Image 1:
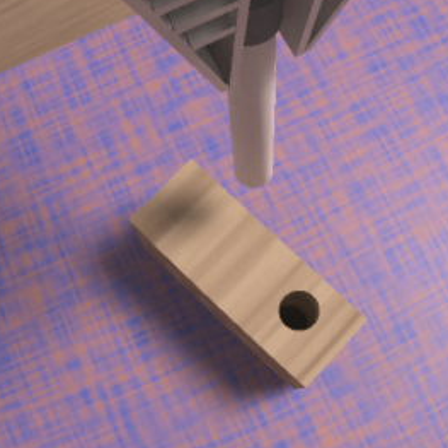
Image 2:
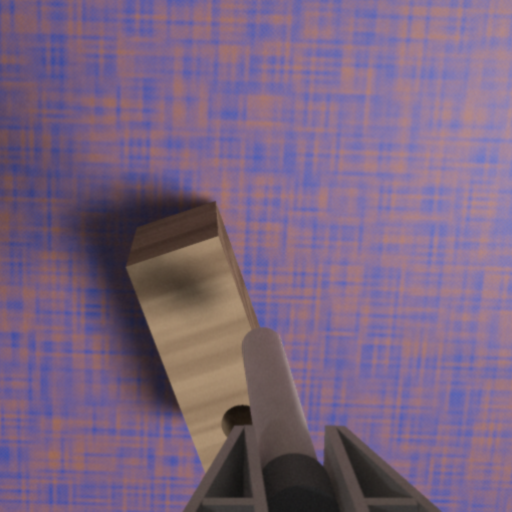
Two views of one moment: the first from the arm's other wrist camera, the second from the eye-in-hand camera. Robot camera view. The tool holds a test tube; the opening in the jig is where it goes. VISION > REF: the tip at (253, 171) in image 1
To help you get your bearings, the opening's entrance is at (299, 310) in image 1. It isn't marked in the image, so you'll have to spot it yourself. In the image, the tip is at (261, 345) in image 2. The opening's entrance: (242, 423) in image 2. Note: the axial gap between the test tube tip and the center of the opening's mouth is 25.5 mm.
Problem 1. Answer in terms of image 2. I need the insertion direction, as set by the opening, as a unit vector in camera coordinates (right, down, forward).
[0.00, -0.24, 0.97]

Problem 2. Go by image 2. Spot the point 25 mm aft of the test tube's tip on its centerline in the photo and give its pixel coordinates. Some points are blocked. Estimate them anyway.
(270, 386)

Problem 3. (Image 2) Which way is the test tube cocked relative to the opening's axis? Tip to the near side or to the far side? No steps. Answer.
far side

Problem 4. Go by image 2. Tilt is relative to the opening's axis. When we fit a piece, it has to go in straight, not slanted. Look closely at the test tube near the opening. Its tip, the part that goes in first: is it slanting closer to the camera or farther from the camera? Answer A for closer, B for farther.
B

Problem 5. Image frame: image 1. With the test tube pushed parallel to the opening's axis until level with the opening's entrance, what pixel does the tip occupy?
(251, 200)

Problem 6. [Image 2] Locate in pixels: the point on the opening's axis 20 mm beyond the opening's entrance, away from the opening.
(246, 464)

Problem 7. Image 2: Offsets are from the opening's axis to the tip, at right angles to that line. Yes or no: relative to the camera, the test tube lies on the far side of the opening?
No

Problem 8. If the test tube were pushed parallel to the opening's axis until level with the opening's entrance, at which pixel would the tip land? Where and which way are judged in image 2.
(254, 305)

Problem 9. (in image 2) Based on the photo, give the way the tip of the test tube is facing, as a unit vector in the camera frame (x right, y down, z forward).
[0.00, -0.16, 0.99]

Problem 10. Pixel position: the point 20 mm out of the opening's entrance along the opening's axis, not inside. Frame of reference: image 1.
(306, 300)

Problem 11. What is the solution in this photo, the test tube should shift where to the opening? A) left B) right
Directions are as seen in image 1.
B

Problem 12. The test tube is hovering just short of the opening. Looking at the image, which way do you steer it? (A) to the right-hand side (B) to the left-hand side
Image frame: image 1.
A
